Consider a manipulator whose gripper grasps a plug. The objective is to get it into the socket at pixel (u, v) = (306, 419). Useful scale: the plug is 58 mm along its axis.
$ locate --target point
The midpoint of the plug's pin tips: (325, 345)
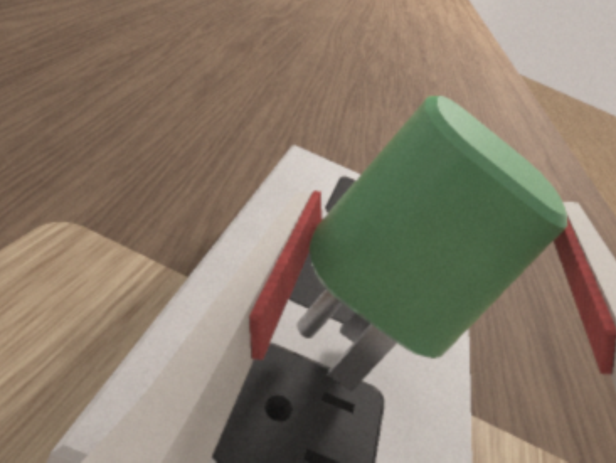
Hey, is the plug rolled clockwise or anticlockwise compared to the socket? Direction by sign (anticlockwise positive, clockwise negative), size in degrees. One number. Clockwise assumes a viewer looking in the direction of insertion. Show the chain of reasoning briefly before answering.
Across its tip, its midline runs from (295, 324) to (355, 366)
Matched to the socket, that would run from (296, 323) to (355, 367)
So it's rolled about 1° anticlockwise
Answer: 1
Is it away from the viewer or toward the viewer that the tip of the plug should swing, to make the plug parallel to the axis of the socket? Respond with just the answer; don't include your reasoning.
away
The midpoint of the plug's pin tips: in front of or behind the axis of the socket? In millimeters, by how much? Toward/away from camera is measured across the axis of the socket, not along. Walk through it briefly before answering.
Tip at (325, 345), socket at (306, 419)
Gap along the axis ≈ 3.4 mm
Pushed straight in, it lands at (320, 357)
Its miss has a component of 60.7 px away from the viewer
Scale that way ≈ 4.12 px/mm
Offset = 60.7 / 4.12 = 14.7 mm
Answer: behind, 14.7 mm
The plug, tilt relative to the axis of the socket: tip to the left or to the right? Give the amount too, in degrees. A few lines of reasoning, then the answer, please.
Tip at (325, 345)
50 mm back along its center line: (475, 180)
If it were straight, that would be at (420, 152)
The difference has a component of 62.4 px to the right
At about 5.04 px/mm, that's 62.4 / 5.04 = 12.4 mm
Its upper end leans asin(12.4 / 50) = 14° that way, so its tip points to the left
Answer: left, 14 deg
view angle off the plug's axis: 54 deg
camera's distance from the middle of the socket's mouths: 12.7 cm
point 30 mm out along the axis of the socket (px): (367, 298)
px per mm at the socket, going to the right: 5.2
